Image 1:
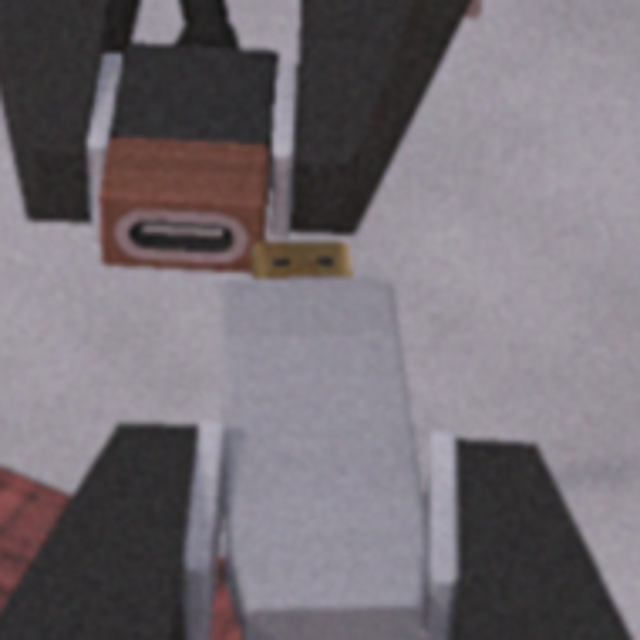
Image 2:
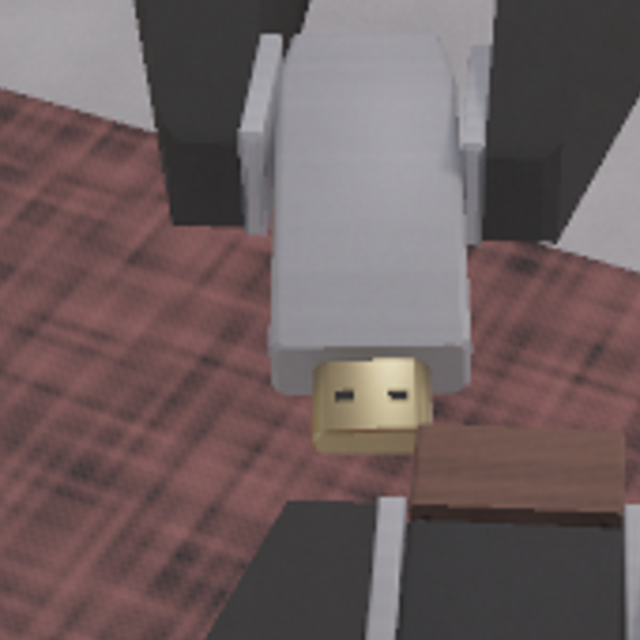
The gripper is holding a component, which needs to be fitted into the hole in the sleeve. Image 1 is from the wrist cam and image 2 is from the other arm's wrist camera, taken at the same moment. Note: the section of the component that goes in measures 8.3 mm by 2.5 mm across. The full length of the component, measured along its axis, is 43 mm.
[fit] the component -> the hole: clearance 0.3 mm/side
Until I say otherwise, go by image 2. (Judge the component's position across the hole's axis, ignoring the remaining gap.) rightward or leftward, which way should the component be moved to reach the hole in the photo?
rightward
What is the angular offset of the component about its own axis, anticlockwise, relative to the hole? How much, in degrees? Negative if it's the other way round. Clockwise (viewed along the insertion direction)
0
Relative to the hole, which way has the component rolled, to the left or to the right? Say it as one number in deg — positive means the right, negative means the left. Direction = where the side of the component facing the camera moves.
0
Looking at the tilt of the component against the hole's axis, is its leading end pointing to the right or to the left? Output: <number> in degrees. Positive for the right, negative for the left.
6
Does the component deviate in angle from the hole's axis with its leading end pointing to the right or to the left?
right
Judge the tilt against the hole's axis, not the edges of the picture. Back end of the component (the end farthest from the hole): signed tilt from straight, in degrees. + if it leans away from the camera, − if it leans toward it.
-3°
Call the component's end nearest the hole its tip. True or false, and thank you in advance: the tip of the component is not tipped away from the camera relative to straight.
False
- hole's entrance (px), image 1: [181, 236]
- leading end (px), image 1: [300, 250]
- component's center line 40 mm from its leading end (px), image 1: [330, 597]
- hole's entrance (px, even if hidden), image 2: [519, 466]
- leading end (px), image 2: [372, 443]
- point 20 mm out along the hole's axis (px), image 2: [530, 277]
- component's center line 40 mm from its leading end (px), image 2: [366, 77]
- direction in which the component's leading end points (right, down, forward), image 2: [0.07, 0.73, -0.68]
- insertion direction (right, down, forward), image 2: [-0.02, 0.69, -0.72]
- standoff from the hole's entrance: 1.3 mm
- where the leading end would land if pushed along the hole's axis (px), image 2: [370, 456]
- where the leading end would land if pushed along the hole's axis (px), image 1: [301, 240]
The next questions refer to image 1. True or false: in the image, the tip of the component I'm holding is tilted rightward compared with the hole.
False
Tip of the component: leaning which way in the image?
Left
